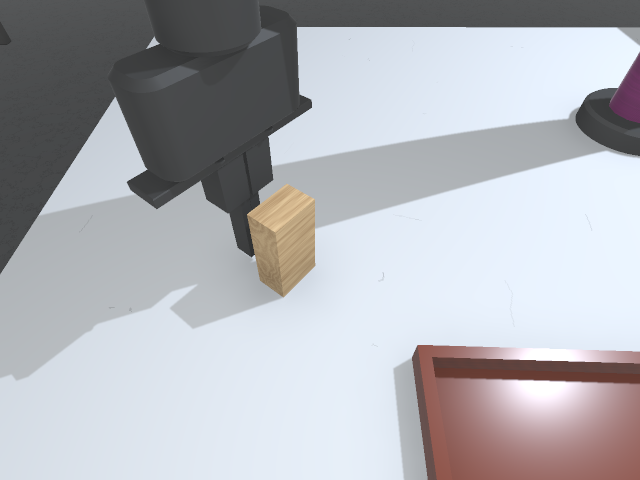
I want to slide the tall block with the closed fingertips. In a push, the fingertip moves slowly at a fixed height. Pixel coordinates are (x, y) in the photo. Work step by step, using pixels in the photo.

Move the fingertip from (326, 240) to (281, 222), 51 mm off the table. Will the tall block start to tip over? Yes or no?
Center of mass: (285, 243)
The push is 51 mm up, and the edge of the base is 11 mm past the center of mass.
Tipping takes table friction over about 0.2, and most tables have more.
Answer: Yes
